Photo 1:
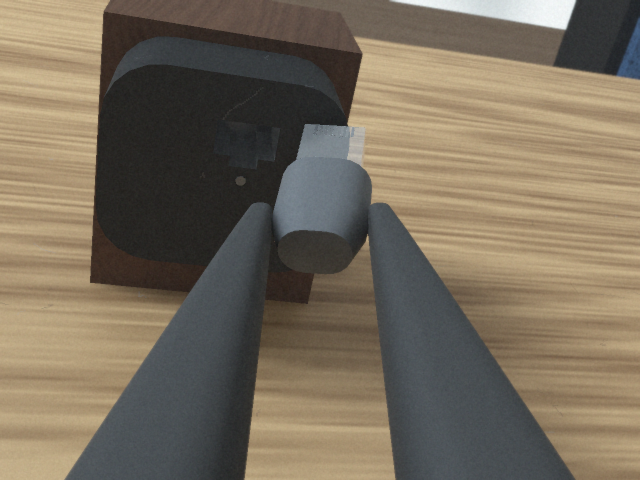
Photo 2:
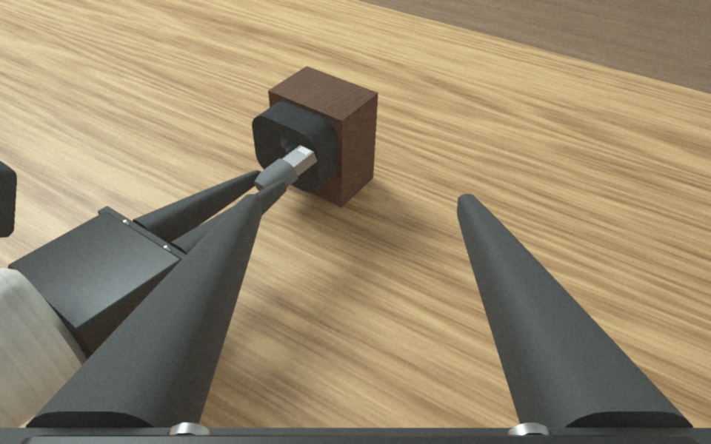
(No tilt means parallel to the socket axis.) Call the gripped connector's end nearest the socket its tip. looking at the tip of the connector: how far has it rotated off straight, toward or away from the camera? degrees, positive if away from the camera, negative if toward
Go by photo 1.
-7°
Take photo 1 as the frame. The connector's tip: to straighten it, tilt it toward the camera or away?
Away, by 7°.
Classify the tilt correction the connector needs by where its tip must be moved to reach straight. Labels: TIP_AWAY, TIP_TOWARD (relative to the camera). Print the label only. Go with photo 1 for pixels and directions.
TIP_AWAY
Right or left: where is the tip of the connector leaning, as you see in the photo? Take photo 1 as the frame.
right
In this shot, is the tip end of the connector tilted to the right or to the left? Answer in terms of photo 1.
It's tilted to the right.
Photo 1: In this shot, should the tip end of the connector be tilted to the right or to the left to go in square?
It should be tilted to the left.
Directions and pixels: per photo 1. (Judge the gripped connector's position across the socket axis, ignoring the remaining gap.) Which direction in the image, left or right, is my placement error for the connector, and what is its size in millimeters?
Right, 17.0 mm
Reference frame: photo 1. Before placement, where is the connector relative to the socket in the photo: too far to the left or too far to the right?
It's too far to the right.
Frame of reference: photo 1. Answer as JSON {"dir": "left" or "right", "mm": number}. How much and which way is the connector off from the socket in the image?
{"dir": "right", "mm": 17.0}
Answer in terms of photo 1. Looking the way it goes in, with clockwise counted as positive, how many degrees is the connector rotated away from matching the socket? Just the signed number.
-11
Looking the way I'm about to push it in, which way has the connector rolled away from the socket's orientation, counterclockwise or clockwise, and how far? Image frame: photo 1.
Counterclockwise, 11°.
